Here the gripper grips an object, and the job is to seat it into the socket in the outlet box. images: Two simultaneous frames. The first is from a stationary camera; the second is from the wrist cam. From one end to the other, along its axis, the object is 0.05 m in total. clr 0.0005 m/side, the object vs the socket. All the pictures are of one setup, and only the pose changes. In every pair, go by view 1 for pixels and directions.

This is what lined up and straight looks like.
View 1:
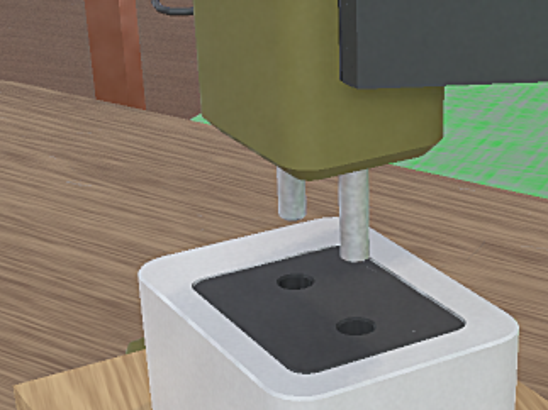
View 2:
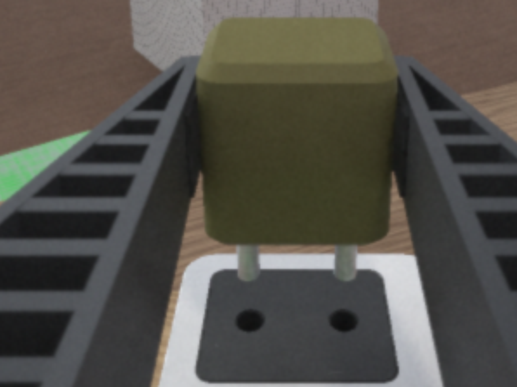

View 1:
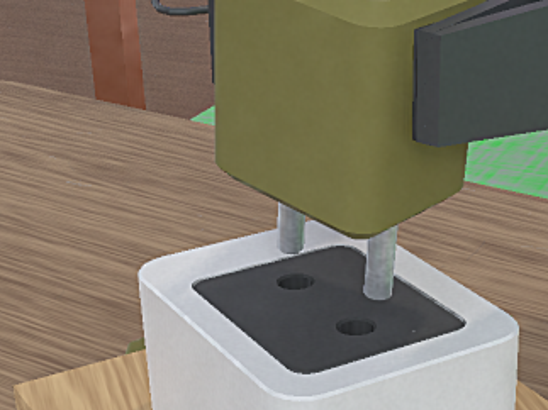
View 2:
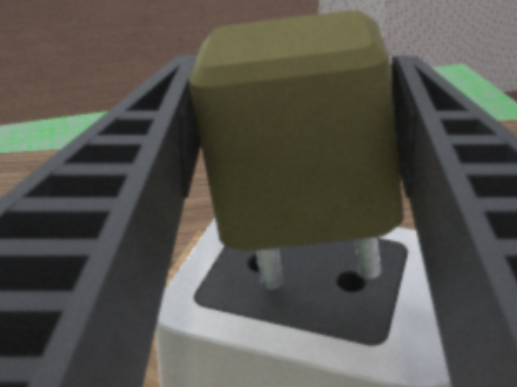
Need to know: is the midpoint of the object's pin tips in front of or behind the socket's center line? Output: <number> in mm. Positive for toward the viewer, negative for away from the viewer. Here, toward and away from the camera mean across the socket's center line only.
-5.8
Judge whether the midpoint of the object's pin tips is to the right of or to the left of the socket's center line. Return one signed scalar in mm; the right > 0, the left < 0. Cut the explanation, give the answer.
1.5
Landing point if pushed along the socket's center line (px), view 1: (333, 287)
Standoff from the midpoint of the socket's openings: 2.7 mm

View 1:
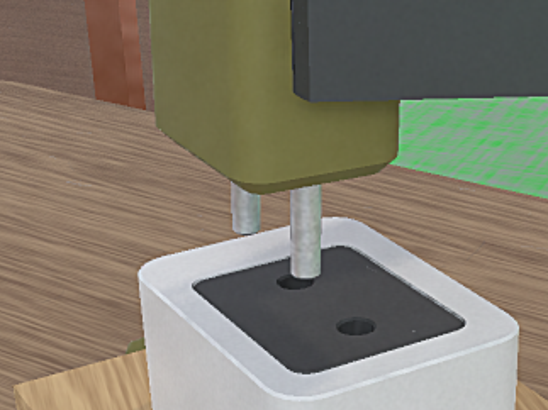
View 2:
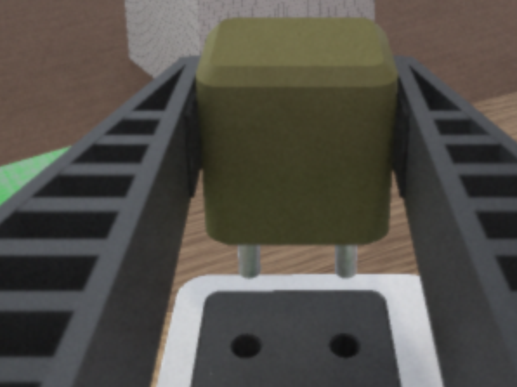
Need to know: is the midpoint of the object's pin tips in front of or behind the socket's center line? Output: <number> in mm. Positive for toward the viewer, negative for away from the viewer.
3.4
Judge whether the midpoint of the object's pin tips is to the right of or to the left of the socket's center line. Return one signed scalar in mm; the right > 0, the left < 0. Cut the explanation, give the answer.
-7.3
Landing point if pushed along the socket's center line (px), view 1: (278, 314)
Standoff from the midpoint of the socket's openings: 10.4 mm
